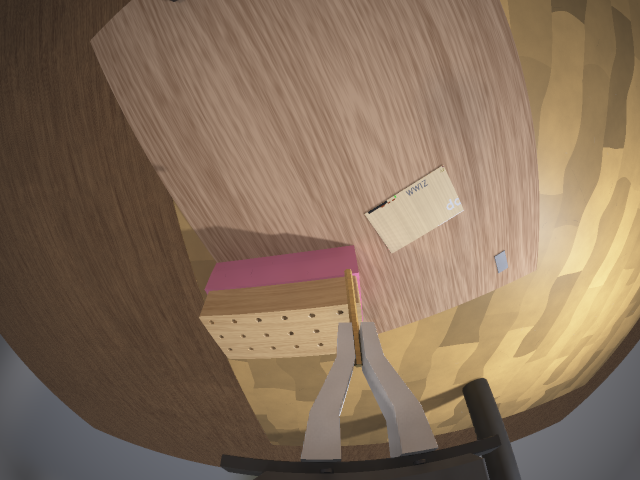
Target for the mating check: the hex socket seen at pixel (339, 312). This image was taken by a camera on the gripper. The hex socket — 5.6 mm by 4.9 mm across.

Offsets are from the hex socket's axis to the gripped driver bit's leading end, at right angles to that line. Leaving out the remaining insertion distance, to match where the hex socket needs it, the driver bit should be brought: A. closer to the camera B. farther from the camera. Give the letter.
B
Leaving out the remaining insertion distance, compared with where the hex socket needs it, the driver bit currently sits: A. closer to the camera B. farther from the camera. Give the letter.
A
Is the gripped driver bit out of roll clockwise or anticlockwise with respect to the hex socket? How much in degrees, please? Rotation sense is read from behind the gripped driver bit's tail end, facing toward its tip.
Can't tell exactly from this view: somewhere between 21° clockwise and 40° anticlockwise. I'd look again from closer, or from another side.
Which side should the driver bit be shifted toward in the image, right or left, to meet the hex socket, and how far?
Left, 9 mm
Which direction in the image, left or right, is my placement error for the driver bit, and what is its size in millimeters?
Right, 9 mm
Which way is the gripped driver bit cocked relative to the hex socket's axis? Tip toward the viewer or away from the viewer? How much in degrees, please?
7° toward
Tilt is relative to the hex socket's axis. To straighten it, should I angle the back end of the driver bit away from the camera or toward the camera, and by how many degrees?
Toward the camera, 7 degrees
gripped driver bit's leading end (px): (347, 270)
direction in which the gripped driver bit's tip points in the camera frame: [-0.02, -0.67, 0.74]
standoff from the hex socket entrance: 11 mm
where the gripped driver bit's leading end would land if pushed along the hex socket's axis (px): (346, 260)
